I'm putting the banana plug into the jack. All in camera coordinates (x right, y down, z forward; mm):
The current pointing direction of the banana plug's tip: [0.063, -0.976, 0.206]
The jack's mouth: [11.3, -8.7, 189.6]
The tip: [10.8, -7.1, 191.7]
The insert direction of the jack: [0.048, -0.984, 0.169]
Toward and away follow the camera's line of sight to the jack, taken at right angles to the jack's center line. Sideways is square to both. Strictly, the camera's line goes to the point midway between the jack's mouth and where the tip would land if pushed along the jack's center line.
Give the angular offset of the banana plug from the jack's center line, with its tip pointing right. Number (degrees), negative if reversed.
1
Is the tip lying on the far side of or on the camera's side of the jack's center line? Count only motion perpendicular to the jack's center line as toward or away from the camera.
far side
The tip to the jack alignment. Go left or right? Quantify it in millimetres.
right, 0.6 mm
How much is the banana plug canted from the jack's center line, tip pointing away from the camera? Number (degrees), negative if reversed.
2
